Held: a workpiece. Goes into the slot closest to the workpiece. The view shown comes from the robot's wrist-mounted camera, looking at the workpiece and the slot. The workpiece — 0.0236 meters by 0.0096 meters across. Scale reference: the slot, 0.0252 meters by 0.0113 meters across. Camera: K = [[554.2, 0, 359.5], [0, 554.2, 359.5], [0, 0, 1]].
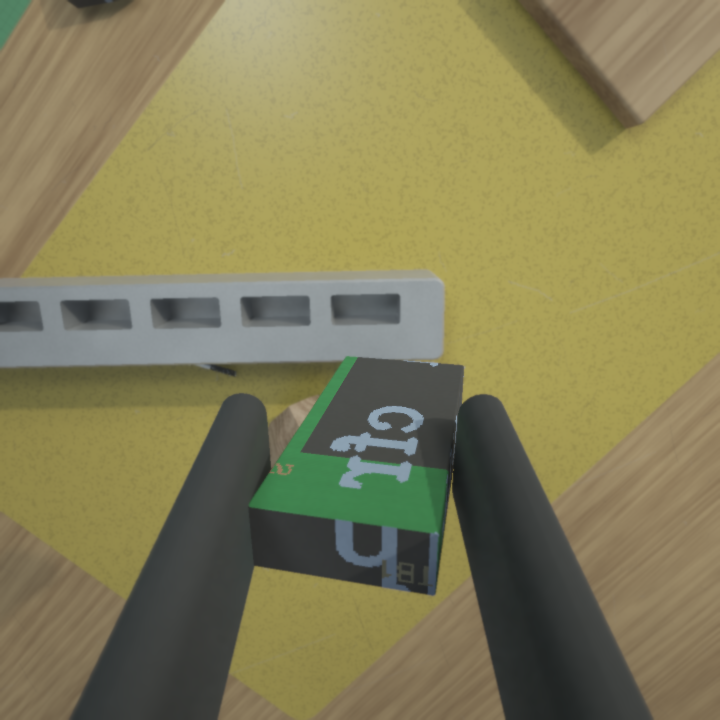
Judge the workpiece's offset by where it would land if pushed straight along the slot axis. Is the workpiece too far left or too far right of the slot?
right
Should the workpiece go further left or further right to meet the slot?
left
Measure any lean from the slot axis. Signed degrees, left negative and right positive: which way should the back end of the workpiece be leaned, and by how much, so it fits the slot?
+12.9°
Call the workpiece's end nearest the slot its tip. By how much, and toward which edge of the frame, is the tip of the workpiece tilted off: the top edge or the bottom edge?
8.0° toward the top edge
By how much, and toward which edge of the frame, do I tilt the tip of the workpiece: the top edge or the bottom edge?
8.0° toward the bottom edge
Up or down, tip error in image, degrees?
Up 8.0°
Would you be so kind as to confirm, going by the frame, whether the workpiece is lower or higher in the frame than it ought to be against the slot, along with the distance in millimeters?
Higher, 1.5 mm
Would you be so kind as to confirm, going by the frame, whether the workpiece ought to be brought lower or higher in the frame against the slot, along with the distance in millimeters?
Lower, 1.5 mm
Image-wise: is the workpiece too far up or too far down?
Too far up
